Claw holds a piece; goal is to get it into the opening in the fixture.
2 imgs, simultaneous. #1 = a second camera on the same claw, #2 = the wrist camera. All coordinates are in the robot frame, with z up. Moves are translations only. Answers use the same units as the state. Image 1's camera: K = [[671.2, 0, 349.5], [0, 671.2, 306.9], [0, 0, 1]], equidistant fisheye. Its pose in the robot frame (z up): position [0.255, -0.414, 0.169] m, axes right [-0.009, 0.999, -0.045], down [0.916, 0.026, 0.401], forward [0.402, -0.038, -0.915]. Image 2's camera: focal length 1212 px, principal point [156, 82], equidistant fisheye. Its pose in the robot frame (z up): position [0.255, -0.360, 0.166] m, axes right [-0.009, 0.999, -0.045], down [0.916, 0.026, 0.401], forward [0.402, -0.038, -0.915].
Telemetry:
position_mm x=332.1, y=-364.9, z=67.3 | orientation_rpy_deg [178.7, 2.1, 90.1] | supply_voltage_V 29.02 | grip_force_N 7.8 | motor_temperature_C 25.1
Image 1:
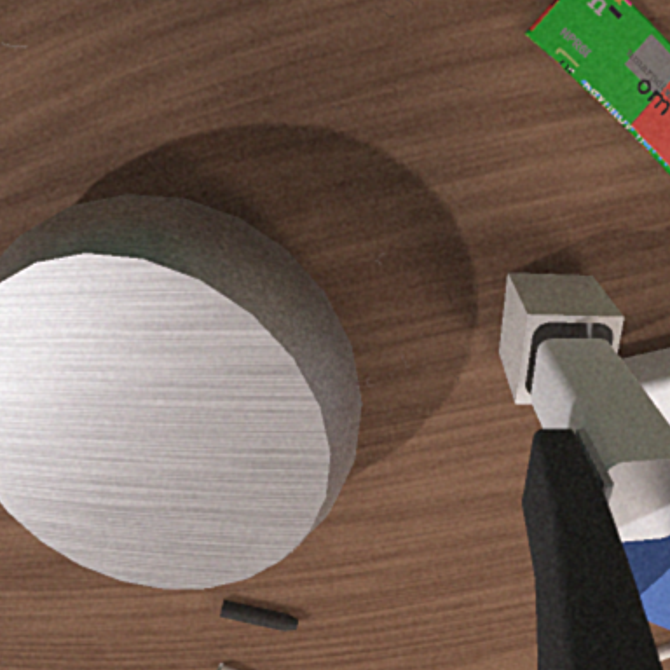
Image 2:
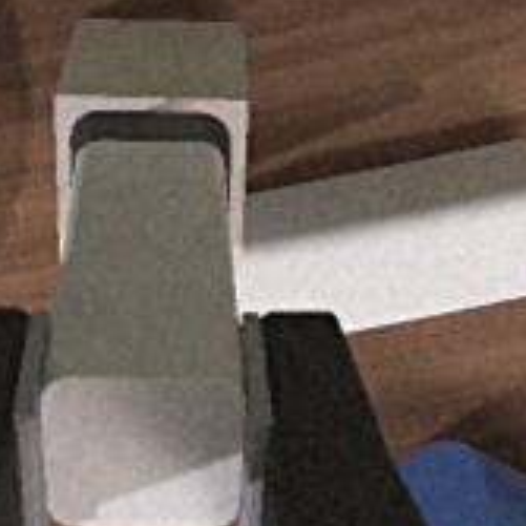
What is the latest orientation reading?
[178.7, 2.1, 90.1]

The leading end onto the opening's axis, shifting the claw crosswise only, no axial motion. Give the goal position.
x=330.0, y=-364.9, z=67.3
